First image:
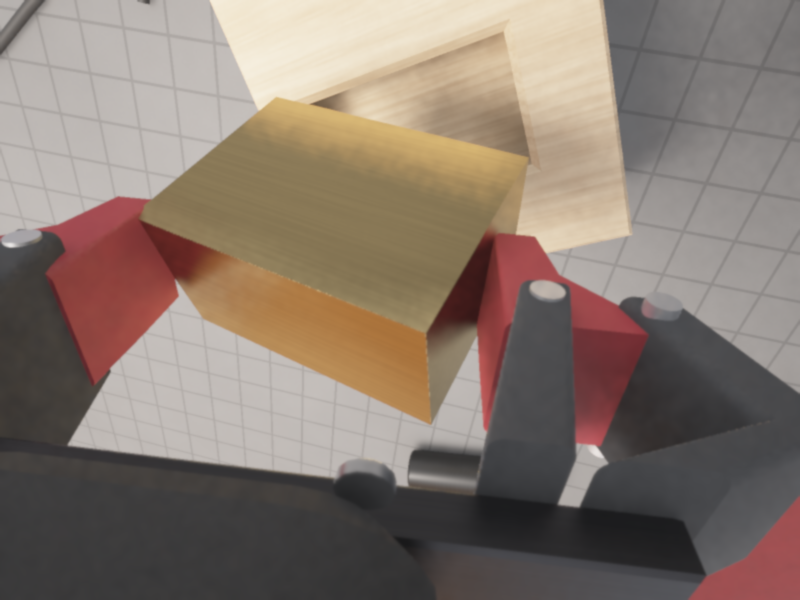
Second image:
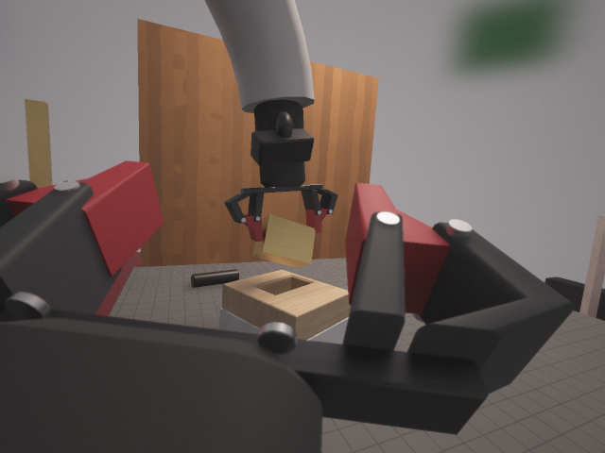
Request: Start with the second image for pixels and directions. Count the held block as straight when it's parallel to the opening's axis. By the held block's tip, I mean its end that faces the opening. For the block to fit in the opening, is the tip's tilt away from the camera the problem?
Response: No

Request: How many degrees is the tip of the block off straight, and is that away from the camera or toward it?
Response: 27°, toward the camera

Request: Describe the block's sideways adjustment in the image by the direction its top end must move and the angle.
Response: Left, 6°

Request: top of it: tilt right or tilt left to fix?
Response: left

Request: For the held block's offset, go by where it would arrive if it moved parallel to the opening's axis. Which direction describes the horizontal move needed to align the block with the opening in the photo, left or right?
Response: Right

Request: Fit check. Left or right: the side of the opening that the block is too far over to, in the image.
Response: Left

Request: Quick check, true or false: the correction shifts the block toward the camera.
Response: True

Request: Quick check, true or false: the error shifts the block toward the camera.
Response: False

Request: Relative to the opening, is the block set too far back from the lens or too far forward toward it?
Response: Too far back from the lens, 3.8 mm.
